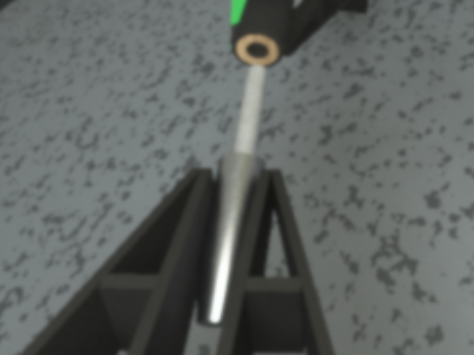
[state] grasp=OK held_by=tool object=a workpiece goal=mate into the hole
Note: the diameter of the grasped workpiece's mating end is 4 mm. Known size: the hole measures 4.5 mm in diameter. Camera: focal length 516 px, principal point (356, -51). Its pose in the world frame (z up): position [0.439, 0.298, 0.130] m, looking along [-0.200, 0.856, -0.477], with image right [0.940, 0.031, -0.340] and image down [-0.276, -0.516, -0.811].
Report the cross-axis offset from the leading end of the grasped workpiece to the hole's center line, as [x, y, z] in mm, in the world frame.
[0.7, -0.1, 2.7]

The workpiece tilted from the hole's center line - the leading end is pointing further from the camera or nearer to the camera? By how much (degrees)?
Nearer, 12°

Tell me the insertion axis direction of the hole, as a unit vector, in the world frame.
[0.00, 1.00, 0.02]

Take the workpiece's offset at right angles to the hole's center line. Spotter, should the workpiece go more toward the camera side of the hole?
Yes

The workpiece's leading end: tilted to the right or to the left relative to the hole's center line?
Left

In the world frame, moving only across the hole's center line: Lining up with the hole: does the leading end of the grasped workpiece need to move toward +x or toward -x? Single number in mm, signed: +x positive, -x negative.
0.7

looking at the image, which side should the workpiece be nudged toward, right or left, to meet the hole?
left
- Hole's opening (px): (257, 50)
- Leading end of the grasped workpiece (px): (258, 68)
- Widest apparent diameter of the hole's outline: 23 px
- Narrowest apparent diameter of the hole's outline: 17 px
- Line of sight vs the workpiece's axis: 59°
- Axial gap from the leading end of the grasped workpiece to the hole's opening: 1.9 mm
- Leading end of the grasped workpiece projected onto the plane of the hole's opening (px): (260, 61)
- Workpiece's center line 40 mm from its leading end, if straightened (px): (200, 300)
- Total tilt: 13°
